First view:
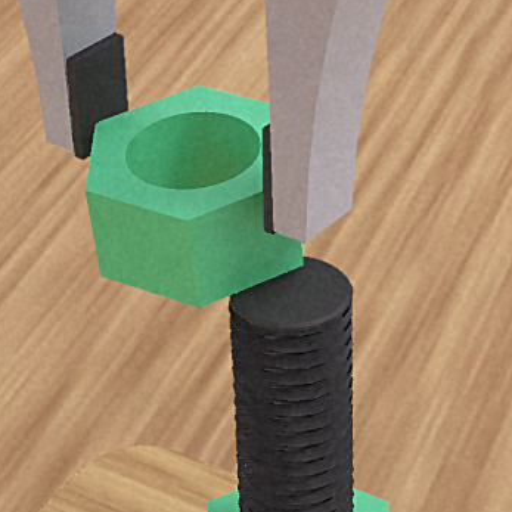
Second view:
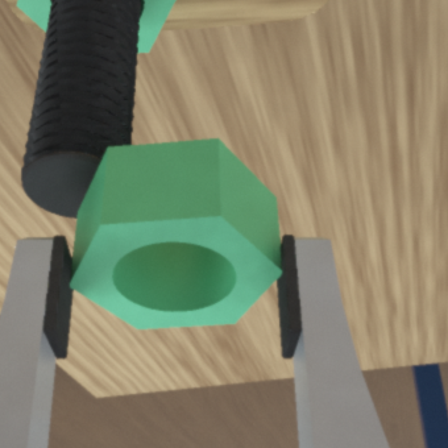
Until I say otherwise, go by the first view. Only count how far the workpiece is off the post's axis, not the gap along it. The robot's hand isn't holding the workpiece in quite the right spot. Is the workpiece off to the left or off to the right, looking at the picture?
It's off to the left.

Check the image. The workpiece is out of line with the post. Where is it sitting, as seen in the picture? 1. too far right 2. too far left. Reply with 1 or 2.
2

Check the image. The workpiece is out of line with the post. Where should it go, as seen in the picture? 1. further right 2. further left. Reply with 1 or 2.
1

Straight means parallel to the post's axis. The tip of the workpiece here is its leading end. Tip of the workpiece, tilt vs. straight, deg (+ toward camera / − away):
-3°

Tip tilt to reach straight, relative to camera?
3° toward the camera.

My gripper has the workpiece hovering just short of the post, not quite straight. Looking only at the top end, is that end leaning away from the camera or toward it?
Toward the camera.

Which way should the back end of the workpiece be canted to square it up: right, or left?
It should be canted right.

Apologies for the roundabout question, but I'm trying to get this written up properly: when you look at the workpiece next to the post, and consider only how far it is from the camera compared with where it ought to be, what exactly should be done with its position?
Move it closer to the camera

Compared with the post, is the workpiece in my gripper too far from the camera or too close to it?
It's too far from the camera.
